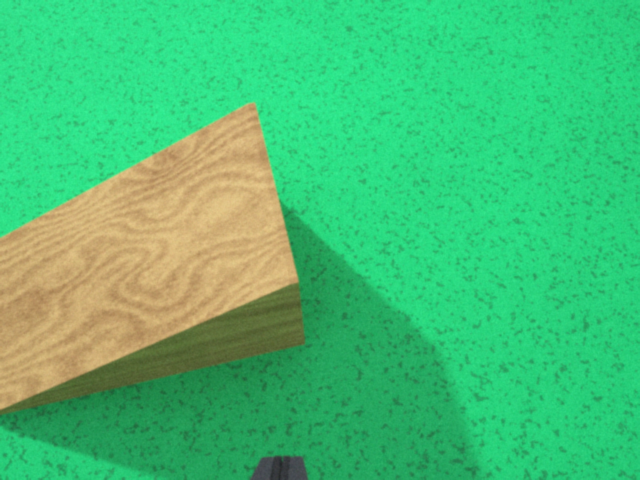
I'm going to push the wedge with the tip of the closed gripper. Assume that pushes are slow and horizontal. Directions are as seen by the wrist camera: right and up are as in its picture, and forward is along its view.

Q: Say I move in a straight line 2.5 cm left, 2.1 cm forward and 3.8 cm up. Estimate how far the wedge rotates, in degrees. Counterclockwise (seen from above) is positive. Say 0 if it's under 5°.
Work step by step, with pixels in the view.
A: The push goes from (282, 463) to (192, 289).
In the view, it goes mostly up.
The center of mass is at (177, 261). Projected to the push's height, it's at (163, 232).
The push's line passes through the center of mass.
Pushing up, through the center of mass, slides it with almost no turn.
Answer: 0
